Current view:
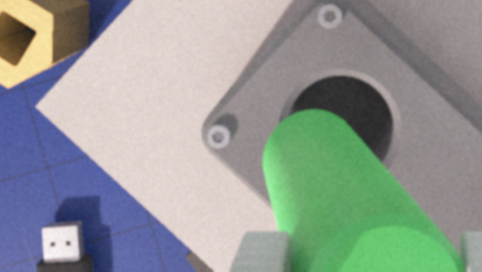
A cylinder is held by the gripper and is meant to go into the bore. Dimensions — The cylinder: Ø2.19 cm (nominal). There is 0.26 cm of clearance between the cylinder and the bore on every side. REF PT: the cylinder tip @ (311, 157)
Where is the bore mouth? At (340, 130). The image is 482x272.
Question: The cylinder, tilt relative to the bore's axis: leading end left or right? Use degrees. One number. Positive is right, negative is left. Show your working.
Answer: Leading end at (311, 157)
50 mm back along its center line: (347, 227)
If it were straight, that would be at (285, 258)
The difference has a component of 54.3 px right
At about 6.12 px/mm, that's 54.3 / 6.12 = 8.9 mm
Its back end leans asin(8.9 / 50) = 10° that way, so its leading end points left
Answer: -10
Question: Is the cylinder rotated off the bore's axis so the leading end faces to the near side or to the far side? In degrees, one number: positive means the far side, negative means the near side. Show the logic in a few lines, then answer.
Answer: Leading end at (311, 157)
50 mm back along its center line: (347, 227)
If it were straight, that would be at (285, 258)
The difference has a component of 39.7 px to the near side
At about 6.09 px/mm, that's 39.7 / 6.09 = 6.5 mm
Its back end leans asin(6.5 / 50) = 7° that way, so its leading end points to the far side
Answer: 7
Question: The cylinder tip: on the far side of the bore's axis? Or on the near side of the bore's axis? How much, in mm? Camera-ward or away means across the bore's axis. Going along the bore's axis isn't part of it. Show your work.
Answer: Leading end at (311, 157), bore at (340, 130)
Gap along the axis ≈ 18.1 mm
Pushed straight in, it lands at (317, 134)
Its miss has a component of 7.7 px to the far side
Scale that way ≈ 3.98 px/mm
Offset = 7.7 / 3.98 = 1.9 mm
Answer: Far side, 1.9 mm
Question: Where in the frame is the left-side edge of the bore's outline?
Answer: (287, 119)
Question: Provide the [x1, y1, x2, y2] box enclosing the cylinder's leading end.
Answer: [268, 113, 353, 201]
